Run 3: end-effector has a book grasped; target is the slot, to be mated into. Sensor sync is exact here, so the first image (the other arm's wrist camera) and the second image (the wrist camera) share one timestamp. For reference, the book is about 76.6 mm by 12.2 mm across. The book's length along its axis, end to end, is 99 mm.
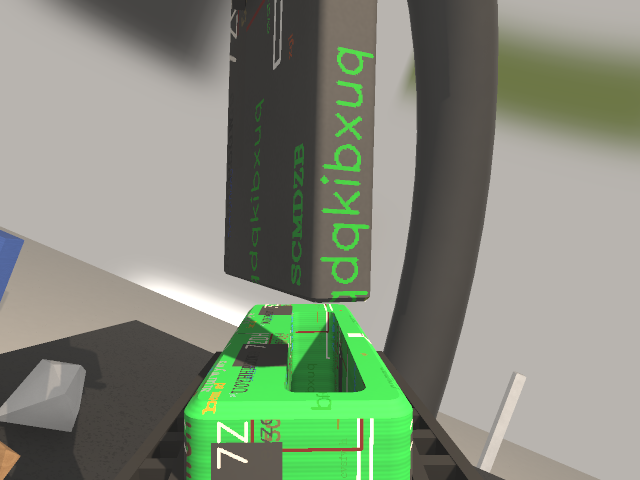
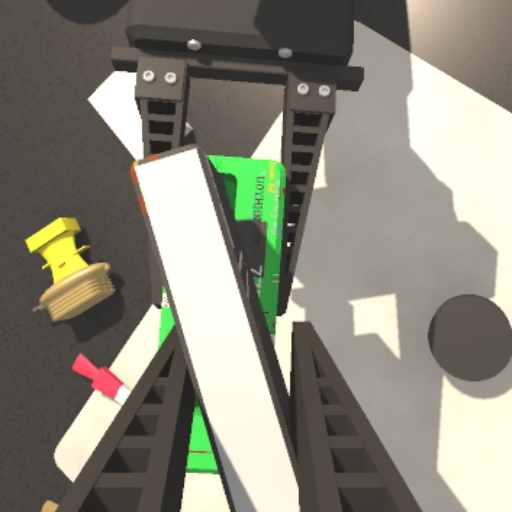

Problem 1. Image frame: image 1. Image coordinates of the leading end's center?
(276, 283)
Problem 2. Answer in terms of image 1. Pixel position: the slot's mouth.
(317, 338)
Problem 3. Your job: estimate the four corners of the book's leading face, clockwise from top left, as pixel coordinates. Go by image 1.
(225, 273), (256, 273), (368, 301), (316, 303)
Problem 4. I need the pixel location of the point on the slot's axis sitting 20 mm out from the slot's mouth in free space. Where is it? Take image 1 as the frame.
(317, 260)
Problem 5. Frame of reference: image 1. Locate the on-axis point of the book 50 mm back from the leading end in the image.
(281, 89)
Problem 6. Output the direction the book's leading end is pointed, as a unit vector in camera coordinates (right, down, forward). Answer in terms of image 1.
[-0.03, 1.00, -0.01]
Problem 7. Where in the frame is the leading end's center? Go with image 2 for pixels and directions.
(239, 300)
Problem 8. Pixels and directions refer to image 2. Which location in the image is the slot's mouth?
(206, 291)
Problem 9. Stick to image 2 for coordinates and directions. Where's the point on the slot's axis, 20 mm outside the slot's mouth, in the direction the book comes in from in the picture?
(204, 298)
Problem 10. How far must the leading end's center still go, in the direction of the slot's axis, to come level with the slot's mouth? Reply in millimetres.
14.0 mm
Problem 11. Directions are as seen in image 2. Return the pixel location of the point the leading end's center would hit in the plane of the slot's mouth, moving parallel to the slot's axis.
(238, 295)
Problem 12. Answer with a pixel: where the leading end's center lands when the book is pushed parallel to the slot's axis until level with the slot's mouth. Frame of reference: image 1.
(276, 338)
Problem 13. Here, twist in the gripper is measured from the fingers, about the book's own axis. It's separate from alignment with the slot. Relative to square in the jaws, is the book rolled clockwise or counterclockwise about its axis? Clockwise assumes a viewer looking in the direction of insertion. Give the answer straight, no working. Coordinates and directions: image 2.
counterclockwise
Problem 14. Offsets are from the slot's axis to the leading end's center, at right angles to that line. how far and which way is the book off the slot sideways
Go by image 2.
10.4 mm right
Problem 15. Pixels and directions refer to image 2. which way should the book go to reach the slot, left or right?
left
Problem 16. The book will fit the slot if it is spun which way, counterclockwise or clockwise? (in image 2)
clockwise
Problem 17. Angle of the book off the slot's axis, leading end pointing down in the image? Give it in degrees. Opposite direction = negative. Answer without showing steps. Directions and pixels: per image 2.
-1
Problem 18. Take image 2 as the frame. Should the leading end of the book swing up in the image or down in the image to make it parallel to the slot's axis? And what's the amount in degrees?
down, 1°
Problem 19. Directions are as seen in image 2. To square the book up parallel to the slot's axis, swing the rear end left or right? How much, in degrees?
right, 1°
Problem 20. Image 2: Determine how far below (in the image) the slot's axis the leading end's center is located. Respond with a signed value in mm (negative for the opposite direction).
1.2
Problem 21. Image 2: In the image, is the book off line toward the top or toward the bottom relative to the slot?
Toward the bottom
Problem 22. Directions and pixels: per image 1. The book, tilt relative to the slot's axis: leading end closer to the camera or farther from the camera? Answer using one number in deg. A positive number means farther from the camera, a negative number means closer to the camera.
-1
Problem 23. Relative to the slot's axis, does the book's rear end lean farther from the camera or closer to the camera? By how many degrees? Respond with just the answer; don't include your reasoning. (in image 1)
farther, 1°
